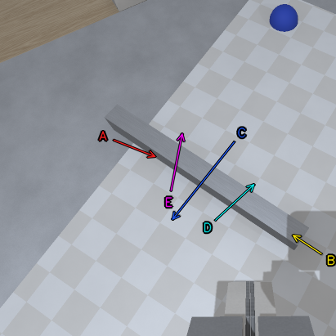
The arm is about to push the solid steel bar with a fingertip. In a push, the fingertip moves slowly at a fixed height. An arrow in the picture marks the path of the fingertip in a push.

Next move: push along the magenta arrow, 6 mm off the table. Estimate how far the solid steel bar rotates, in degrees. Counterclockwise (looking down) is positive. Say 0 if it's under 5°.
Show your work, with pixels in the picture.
The push goes from (171, 190) to (182, 134).
In the picture, it goes mostly up.
The center of mass is at (201, 173).
The push's line passes left of the center of mass.
Pushing up, left of the center of mass, turns it clockwise.
Answer: -20
